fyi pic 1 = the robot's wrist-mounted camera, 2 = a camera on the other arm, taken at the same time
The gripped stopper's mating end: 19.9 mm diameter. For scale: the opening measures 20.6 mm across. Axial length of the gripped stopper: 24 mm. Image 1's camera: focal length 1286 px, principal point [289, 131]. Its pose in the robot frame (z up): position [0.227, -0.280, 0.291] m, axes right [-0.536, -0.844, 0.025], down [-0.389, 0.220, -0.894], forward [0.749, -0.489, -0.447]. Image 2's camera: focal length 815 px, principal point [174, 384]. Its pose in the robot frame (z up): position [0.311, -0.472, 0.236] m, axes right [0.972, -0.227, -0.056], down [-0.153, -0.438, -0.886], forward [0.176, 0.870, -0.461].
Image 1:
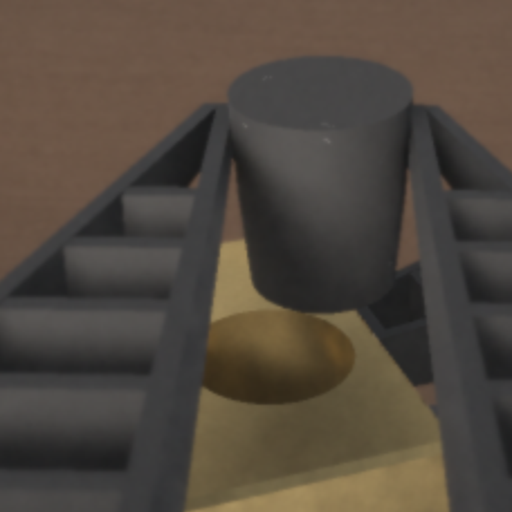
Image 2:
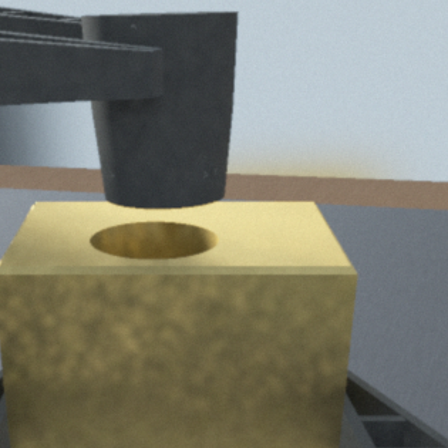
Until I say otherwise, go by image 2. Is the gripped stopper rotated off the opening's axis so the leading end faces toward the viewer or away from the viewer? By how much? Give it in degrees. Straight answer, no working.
2 degrees toward

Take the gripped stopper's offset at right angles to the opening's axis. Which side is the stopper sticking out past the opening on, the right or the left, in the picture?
right

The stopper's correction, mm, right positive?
-2 mm

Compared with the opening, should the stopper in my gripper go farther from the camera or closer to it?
It should go farther from the camera.

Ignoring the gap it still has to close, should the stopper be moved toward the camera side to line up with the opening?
No
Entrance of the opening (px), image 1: [270, 354]
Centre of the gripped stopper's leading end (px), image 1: [323, 273]
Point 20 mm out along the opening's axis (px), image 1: [269, 207]
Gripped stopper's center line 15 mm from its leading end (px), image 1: [321, 164]
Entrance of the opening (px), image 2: [154, 239]
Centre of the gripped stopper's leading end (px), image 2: [165, 195]
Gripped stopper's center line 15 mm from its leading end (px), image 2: [161, 87]
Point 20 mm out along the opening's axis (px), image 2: [152, 108]
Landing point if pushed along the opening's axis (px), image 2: [165, 253]
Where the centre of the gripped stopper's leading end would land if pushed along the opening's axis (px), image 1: [322, 335]

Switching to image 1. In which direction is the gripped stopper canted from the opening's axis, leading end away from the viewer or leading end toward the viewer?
Away

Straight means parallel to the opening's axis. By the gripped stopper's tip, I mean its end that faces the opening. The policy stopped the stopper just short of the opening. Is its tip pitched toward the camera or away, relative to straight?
Its tip is pitched away from the camera.
